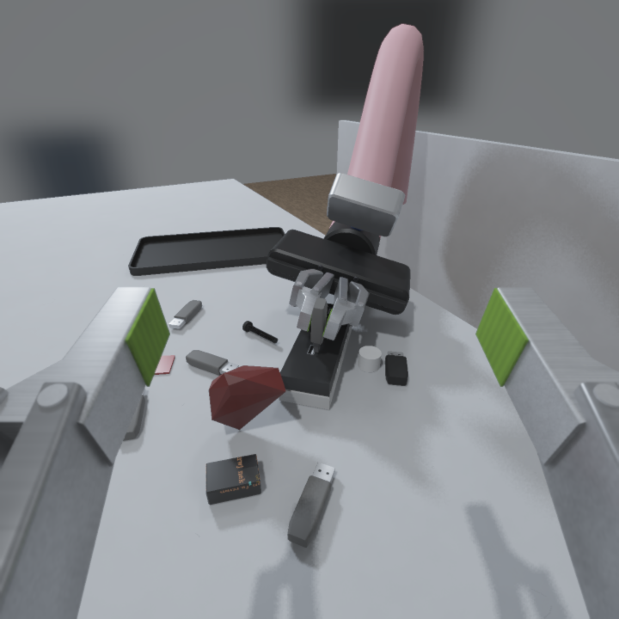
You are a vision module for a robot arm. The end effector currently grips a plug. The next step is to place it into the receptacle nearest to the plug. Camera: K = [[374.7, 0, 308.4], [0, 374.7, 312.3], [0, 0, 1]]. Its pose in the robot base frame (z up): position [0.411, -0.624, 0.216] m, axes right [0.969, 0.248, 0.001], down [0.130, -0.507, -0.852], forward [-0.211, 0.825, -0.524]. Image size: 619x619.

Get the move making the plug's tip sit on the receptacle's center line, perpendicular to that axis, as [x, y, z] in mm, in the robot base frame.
[-4.5, -0.2, 0.0]
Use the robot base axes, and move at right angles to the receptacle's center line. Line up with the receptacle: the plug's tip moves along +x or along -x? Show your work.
Move right ≈ -4.4 mm, along [0.97, 0.23, 0.00]
Move farther from the camera ≈ 0.8 mm, along [-0.23, 0.97, 0.00]
x: -4.4 × 0.97 + 0.8 × -0.23 = -4.5 mm
Final answer: -x
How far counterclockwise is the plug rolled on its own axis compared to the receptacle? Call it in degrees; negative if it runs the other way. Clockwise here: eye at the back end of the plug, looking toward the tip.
0
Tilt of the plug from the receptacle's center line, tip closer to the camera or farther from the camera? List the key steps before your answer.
If it were straight, the plug would be seen about 53° from end-on
It's seen about 40° from end-on
Its back end leans 53 - 40 = 13° closer to the camera, so its tip points farther from the camera
Final answer: farther
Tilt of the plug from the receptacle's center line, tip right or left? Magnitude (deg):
left, 1°
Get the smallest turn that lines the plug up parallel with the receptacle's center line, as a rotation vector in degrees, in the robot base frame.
[-12, -4, 0]
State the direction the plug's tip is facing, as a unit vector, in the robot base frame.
[-0.07, 0.21, -0.97]
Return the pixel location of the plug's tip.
(317, 346)
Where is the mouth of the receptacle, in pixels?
(312, 349)
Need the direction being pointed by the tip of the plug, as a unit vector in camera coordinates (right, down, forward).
[-0.02, 0.71, 0.70]
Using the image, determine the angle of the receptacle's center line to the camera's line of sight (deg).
53°
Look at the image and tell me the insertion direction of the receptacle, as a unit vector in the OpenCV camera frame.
[0.00, 0.85, 0.52]
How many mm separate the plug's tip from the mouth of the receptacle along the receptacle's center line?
3.5 mm
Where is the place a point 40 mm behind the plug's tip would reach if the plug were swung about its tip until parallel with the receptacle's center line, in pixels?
(318, 304)
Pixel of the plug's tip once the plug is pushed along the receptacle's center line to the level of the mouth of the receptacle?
(317, 350)
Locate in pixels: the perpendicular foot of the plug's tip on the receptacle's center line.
(312, 346)
